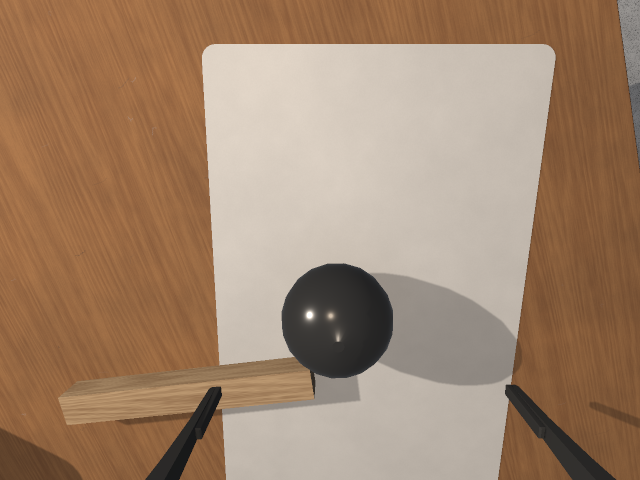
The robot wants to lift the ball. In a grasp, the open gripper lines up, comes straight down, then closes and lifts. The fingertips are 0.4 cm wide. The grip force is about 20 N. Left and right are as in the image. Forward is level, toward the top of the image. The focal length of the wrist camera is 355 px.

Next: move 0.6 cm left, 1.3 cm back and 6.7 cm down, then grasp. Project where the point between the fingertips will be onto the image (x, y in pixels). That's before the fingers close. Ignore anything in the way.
(339, 335)

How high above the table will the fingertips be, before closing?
5.7 cm

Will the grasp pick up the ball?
No.
